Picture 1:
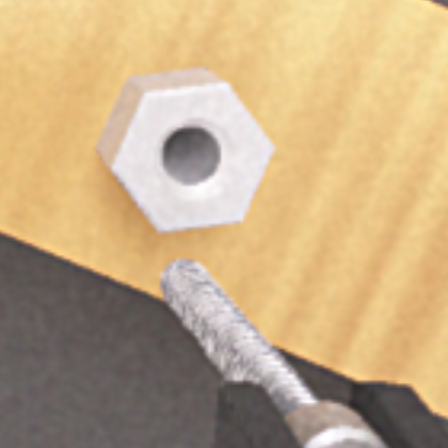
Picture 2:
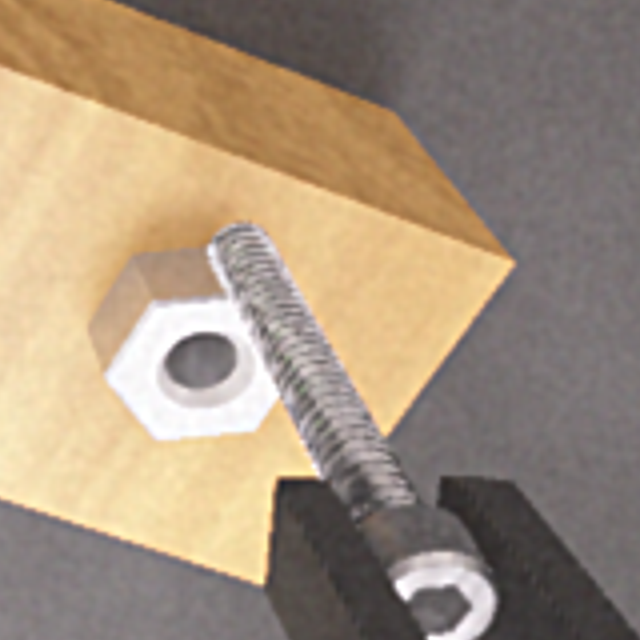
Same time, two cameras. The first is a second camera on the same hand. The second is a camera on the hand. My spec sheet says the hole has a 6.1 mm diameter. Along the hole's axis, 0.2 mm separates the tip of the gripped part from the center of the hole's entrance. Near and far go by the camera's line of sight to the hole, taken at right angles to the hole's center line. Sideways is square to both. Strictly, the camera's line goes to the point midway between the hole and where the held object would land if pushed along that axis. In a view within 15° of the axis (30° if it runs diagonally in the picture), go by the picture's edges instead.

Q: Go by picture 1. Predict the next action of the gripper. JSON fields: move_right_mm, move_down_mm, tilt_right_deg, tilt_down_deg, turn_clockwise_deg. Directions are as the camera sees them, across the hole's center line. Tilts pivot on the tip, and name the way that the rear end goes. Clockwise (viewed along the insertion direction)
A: {"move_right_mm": 1.1, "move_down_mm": -12.3, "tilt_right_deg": 0, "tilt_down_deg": 0, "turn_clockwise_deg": 0}
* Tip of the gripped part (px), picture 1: (183, 282)
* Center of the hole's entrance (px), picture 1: (195, 159)
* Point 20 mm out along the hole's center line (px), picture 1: (288, 244)
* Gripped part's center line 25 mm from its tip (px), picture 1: (303, 429)
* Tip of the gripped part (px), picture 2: (238, 245)
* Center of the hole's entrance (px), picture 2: (206, 370)
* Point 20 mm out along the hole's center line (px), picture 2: (303, 587)
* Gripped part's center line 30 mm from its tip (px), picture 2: (419, 583)
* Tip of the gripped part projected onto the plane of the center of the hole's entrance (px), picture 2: (237, 244)
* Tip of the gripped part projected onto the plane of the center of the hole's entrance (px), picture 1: (182, 281)
